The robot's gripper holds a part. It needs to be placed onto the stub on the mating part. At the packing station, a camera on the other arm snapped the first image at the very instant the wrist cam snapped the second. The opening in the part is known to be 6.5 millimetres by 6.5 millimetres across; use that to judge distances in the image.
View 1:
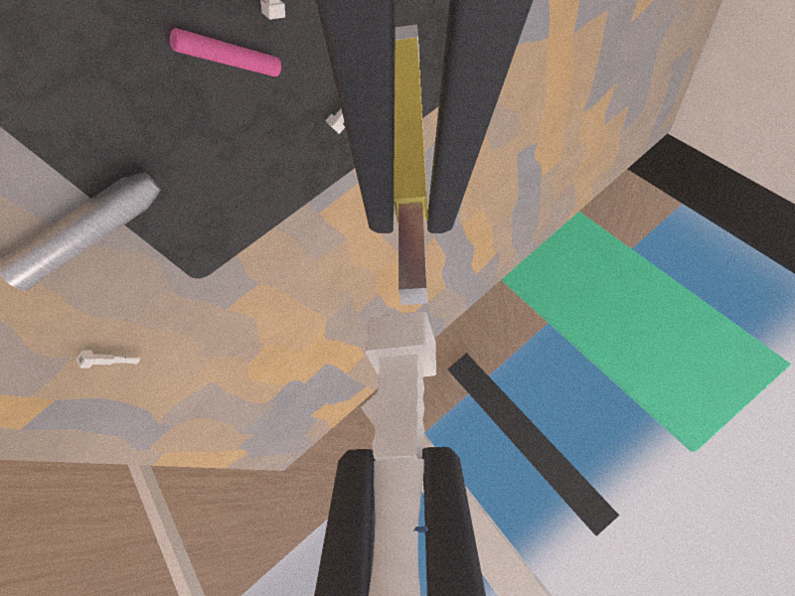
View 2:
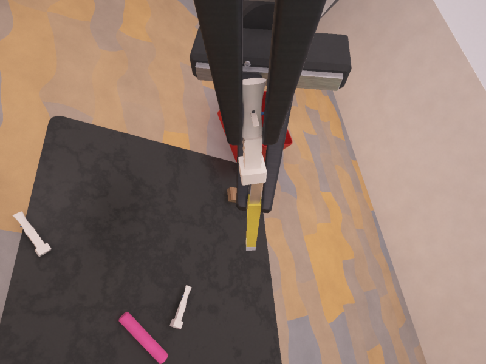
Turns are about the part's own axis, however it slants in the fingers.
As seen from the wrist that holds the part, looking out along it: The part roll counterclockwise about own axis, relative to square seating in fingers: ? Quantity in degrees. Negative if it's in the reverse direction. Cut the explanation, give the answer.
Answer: 8
